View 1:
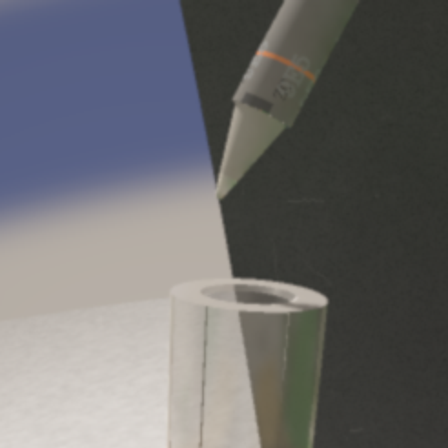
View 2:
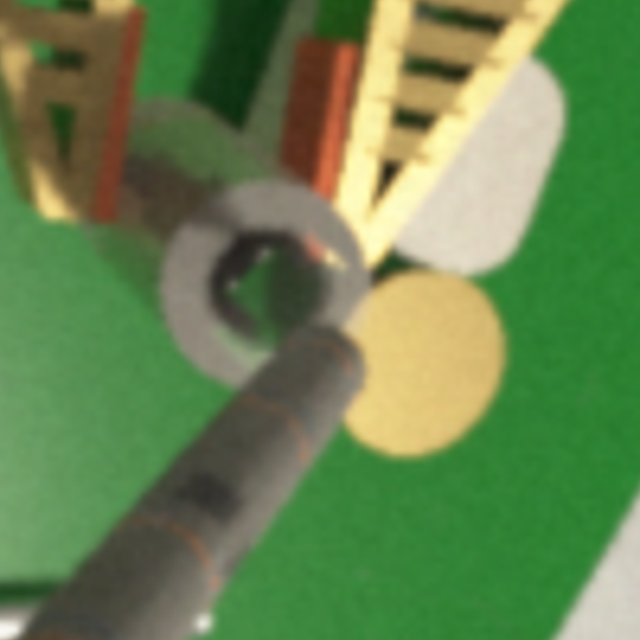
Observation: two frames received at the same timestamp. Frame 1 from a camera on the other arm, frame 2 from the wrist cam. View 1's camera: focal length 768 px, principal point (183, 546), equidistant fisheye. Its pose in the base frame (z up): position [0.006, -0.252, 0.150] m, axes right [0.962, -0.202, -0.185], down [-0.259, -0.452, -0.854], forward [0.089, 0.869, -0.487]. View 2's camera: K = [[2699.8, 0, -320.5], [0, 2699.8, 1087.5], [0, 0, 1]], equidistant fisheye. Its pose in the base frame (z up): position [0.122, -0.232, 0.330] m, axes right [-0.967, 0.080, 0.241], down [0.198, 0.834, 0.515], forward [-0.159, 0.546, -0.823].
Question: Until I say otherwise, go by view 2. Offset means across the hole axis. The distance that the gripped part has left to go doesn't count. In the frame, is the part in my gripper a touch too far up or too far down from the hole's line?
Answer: down
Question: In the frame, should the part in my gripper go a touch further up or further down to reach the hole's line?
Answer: up
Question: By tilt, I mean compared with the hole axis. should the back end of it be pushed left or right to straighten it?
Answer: right
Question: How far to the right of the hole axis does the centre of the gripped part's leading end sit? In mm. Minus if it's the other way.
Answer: 3.8
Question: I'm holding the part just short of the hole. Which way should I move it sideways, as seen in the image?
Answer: Left.
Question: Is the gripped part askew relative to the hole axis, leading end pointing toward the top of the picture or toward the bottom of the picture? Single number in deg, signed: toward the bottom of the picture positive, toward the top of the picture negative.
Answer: 1
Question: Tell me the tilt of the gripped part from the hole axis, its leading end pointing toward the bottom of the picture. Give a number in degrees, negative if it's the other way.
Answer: 1
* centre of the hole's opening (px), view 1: (249, 293)
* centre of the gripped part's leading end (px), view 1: (218, 198)
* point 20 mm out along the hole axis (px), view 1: (258, 120)
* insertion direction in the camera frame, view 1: [-0.03, 0.86, 0.51]
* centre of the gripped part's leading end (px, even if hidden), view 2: (342, 341)
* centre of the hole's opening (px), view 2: (267, 287)
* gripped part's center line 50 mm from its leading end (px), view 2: (220, 493)
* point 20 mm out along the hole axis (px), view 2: (327, 344)
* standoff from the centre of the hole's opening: 10.8 mm
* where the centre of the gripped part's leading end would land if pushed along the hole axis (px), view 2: (309, 310)
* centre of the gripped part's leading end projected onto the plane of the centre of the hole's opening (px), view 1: (213, 289)
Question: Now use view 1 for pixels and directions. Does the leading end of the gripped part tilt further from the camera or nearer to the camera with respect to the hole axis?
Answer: nearer
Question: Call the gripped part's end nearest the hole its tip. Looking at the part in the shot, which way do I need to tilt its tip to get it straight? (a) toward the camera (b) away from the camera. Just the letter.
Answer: b
